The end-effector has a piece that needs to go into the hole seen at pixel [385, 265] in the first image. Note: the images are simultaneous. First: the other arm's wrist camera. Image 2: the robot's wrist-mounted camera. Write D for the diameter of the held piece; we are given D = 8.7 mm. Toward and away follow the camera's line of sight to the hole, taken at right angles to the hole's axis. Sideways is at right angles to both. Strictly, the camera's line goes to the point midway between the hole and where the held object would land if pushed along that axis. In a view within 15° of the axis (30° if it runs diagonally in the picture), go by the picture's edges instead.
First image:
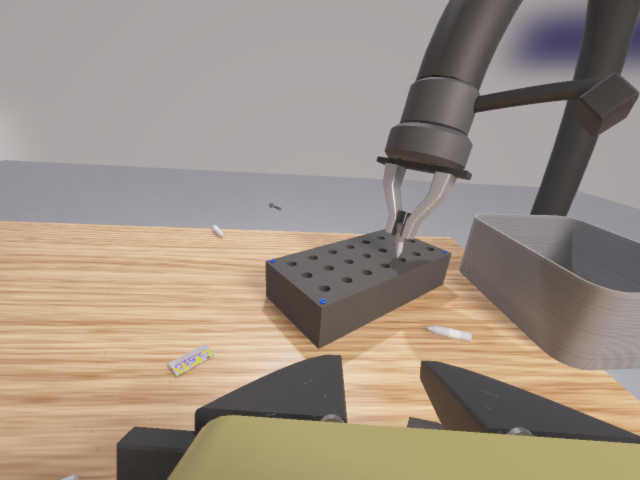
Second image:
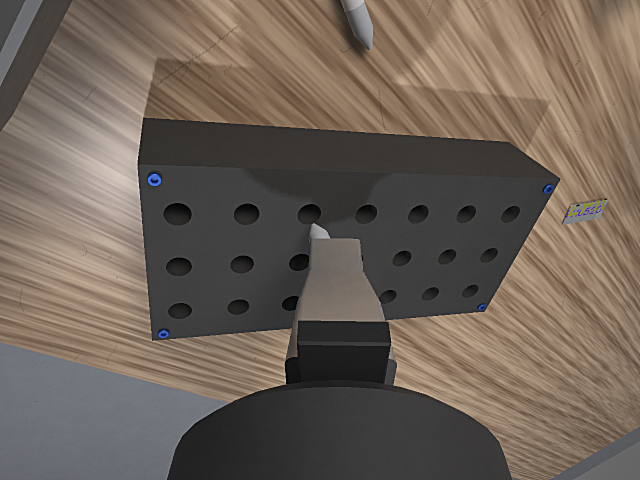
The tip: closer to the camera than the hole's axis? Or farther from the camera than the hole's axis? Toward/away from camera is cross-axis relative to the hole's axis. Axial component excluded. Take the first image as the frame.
Farther

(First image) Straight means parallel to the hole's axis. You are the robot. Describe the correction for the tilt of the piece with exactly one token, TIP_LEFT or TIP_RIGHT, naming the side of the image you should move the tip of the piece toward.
TIP_LEFT

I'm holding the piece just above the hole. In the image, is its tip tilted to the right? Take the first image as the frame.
Yes

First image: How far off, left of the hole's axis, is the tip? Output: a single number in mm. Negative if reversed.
-10.8
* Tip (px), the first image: (397, 256)
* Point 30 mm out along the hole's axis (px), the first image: (389, 239)
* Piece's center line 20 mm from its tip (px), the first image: (399, 240)
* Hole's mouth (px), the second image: (366, 214)
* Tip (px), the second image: (313, 225)
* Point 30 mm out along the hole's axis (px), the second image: (392, 255)
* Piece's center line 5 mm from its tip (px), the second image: (316, 232)
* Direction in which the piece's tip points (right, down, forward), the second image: [-0.27, -0.64, 0.72]
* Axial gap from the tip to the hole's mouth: 1.9 mm
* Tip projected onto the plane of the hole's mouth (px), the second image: (312, 223)
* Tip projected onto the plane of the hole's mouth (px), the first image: (396, 258)
